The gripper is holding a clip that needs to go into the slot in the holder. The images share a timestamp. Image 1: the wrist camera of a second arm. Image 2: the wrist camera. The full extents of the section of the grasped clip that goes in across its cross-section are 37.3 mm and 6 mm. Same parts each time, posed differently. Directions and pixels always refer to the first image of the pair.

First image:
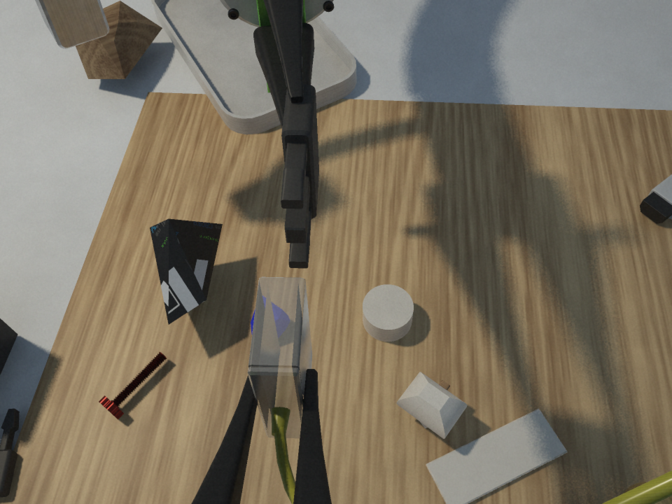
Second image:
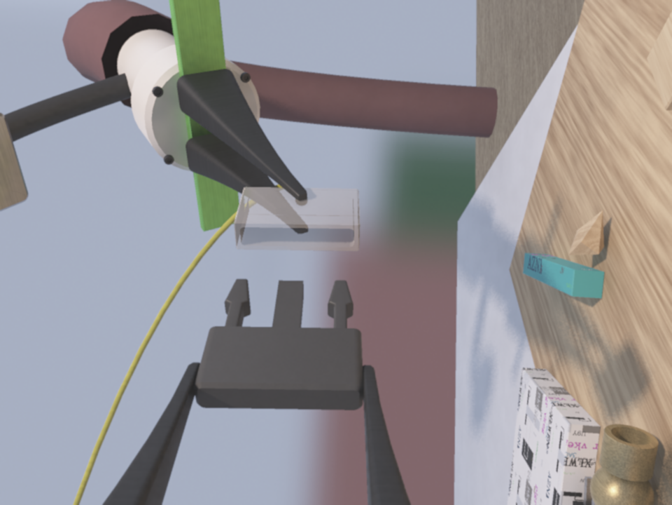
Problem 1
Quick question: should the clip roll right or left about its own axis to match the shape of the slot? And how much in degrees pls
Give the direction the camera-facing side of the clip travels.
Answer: 0 degrees

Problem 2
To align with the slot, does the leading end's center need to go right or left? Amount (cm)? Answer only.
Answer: 0.00 cm

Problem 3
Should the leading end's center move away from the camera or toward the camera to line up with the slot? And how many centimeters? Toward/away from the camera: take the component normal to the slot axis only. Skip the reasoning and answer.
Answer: 0.00 cm

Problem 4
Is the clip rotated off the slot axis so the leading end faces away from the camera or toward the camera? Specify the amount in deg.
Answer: 0 degrees

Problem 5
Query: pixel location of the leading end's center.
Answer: (295, 236)

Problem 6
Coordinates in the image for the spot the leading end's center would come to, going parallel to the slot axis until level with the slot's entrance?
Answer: (288, 319)

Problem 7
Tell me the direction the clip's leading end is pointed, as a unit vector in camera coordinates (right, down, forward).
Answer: [-0.03, 0.81, -0.58]

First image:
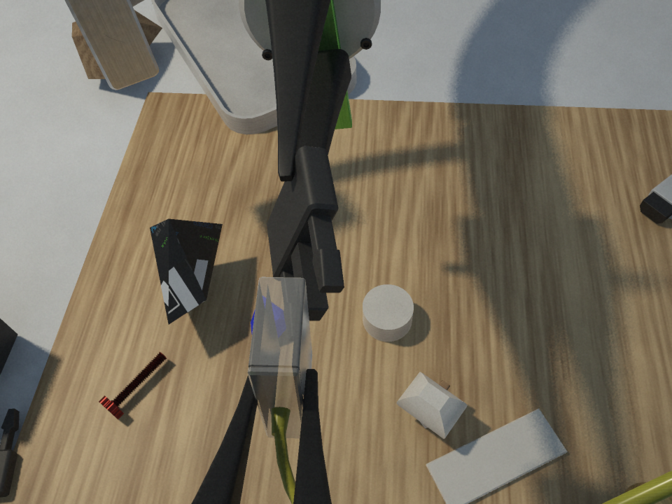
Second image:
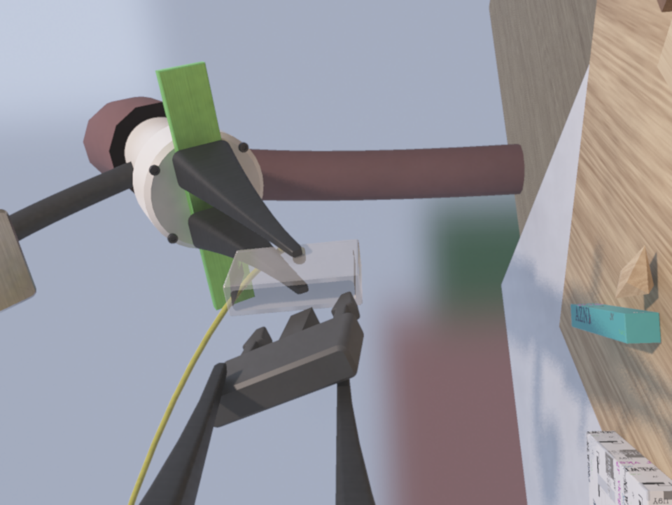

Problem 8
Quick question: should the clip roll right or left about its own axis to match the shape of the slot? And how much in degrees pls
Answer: left, 19 degrees

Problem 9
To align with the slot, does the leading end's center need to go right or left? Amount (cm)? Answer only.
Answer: left, 0.70 cm

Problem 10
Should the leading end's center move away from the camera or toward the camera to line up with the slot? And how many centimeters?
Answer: toward, 0.28 cm

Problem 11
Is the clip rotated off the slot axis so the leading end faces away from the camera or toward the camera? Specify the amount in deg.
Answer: away, 3 degrees

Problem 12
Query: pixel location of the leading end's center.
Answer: (314, 315)

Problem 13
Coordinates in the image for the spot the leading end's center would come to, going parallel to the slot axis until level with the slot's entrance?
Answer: (314, 326)

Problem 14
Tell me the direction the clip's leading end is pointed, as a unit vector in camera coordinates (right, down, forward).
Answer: [0.16, 0.84, -0.52]

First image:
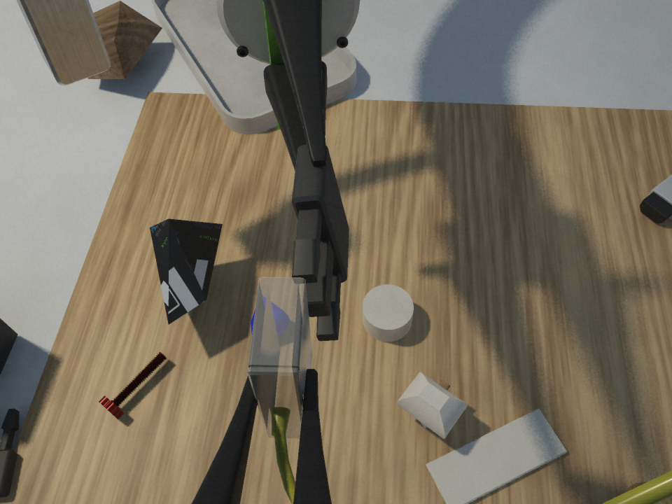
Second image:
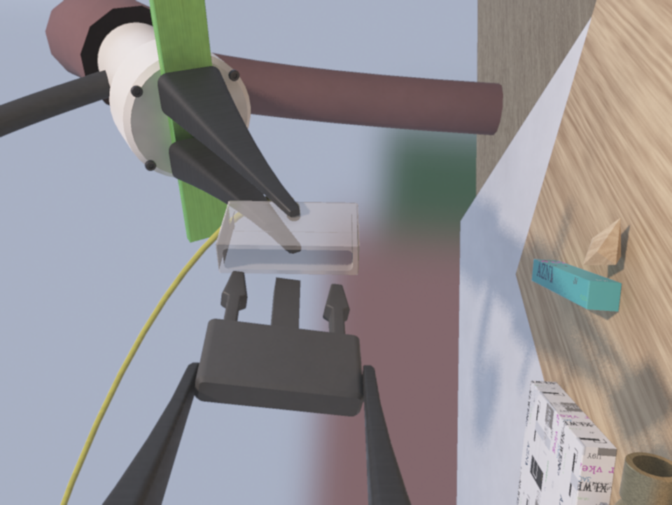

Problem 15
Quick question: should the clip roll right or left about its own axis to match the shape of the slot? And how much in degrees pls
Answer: right, 10 degrees

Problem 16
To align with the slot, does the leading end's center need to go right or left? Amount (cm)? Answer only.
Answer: left, 0.74 cm

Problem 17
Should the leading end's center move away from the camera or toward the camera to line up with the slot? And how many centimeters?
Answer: away, 0.10 cm

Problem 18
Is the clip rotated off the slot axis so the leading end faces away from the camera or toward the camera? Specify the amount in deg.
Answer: toward, 2 degrees

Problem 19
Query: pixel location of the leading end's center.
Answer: (316, 310)

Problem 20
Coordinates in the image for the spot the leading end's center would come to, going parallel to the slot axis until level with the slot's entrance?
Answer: (316, 319)

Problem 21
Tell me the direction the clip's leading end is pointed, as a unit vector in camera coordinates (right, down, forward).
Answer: [-0.04, 0.79, -0.61]

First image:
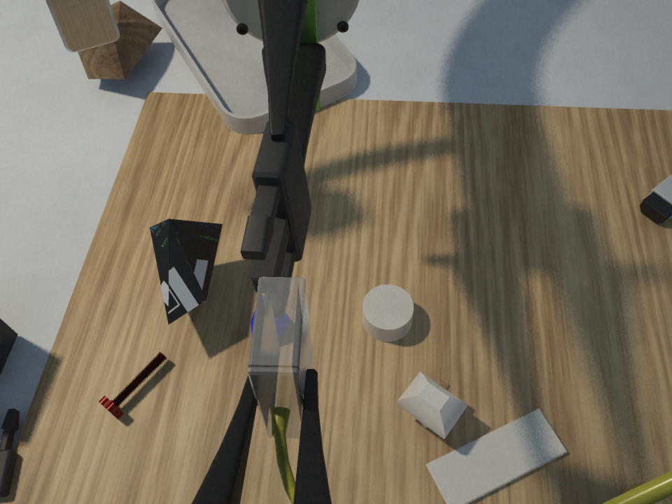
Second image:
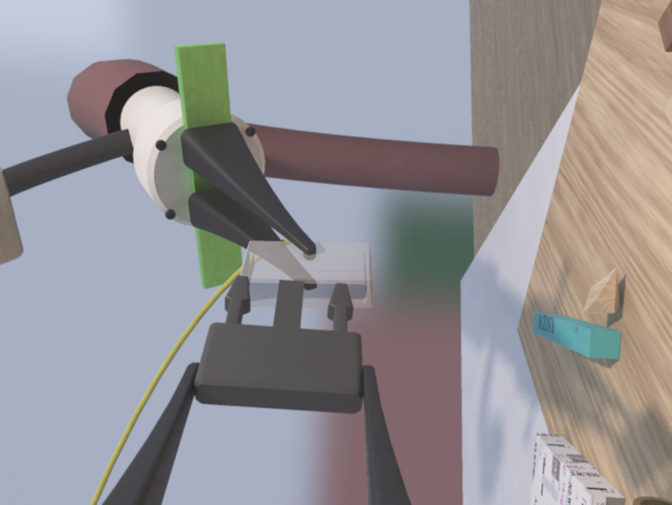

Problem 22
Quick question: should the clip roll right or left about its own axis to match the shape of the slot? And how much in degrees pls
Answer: right, 4 degrees

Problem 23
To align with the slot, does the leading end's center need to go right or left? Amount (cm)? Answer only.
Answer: right, 0.75 cm

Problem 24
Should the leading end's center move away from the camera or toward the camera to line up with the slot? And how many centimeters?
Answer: away, 0.29 cm

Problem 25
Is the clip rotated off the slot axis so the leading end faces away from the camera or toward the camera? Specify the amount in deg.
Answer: away, 1 degree

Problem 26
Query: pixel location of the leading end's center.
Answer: (263, 287)

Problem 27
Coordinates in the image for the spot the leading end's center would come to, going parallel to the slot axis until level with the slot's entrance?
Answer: (260, 311)

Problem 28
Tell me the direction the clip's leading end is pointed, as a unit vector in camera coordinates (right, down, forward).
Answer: [-0.13, 0.81, -0.58]

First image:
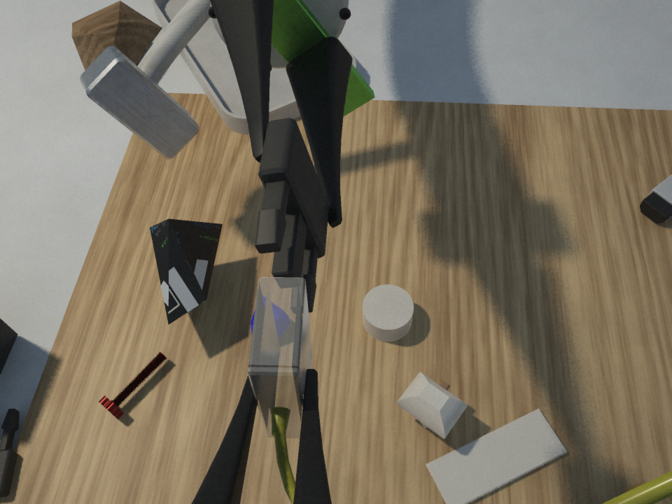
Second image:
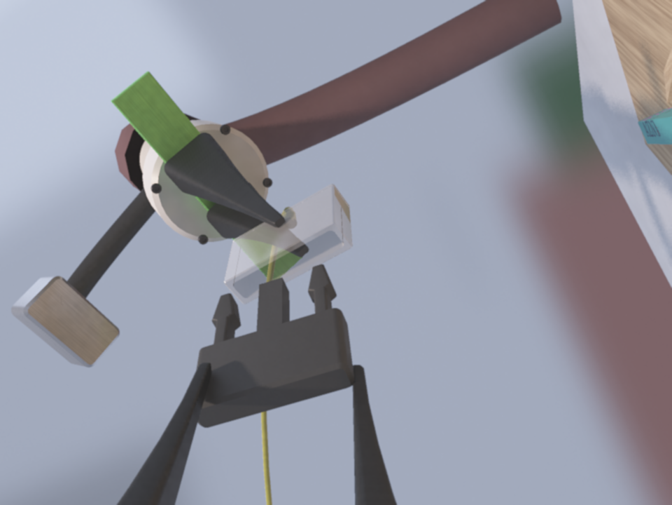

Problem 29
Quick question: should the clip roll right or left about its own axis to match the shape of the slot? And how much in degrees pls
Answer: right, 14 degrees

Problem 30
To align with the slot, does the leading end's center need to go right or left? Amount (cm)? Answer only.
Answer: right, 0.16 cm

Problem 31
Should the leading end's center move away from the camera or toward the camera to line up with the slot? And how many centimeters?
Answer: away, 0.31 cm

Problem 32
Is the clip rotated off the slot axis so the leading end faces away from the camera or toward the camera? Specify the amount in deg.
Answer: toward, 2 degrees

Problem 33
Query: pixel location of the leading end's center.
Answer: (285, 281)

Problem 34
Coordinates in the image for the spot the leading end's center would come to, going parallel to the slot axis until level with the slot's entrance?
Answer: (282, 313)

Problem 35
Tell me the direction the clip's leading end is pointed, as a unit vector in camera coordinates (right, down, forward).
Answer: [-0.05, 0.79, -0.61]
